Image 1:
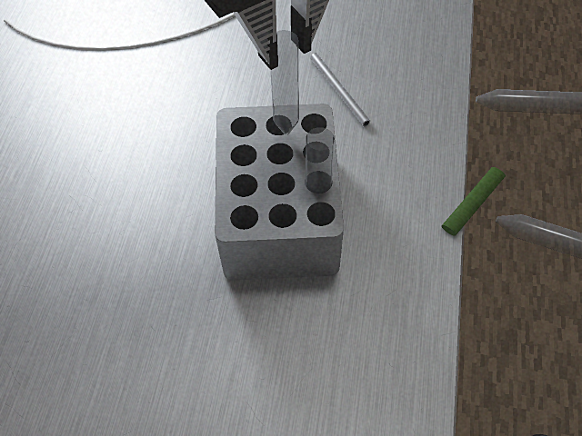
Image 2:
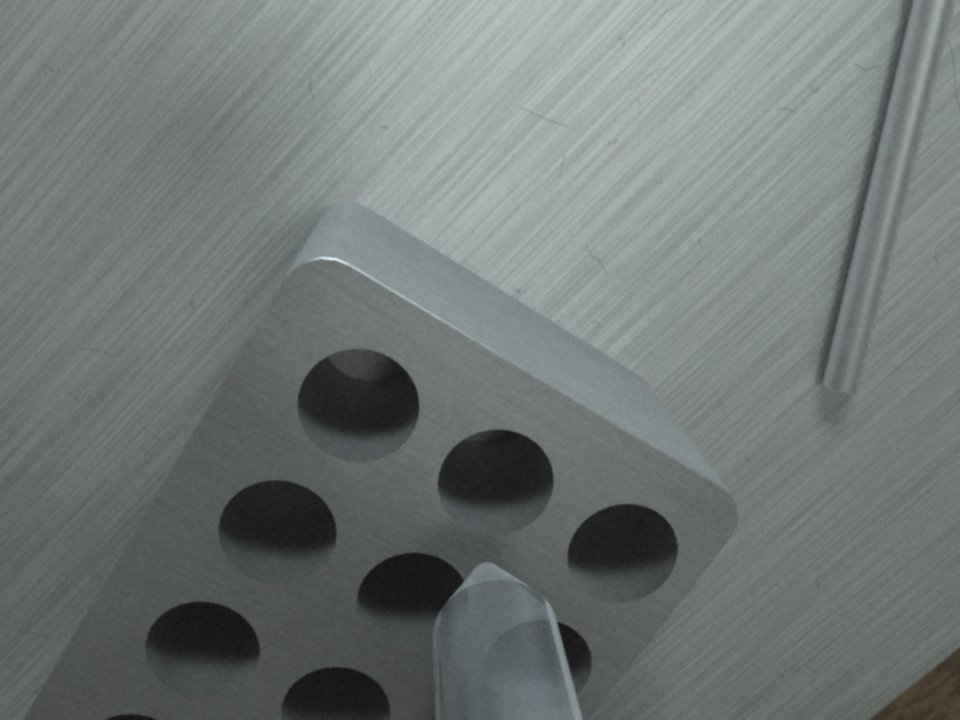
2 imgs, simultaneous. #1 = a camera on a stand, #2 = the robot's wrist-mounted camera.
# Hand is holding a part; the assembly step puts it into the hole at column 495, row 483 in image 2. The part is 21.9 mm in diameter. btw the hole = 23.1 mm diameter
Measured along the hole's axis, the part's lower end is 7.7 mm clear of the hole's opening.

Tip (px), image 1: (286, 132)
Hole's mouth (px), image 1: (278, 125)
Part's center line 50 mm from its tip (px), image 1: (285, 93)
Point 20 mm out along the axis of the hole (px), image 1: (278, 110)
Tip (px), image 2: (486, 574)
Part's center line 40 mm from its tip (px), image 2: (507, 713)
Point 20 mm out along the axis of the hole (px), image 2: (506, 532)
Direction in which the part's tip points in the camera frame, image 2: [-0.07, -0.31, 0.95]
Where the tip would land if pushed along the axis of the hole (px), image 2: (483, 554)
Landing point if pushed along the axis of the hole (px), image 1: (286, 137)
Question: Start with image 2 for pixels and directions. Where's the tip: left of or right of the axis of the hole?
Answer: Left
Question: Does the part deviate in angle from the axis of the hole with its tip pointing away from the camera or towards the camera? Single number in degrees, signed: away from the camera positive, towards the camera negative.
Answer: 0
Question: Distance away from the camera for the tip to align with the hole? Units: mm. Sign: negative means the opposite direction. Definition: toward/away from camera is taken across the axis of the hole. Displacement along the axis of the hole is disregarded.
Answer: -15.2
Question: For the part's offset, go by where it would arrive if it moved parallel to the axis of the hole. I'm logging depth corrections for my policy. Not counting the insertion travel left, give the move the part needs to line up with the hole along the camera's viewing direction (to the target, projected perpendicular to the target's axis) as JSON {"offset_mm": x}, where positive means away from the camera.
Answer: {"offset_mm": -15.2}
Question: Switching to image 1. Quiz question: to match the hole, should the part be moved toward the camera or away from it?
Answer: Away from it
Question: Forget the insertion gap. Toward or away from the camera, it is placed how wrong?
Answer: Too much toward the camera
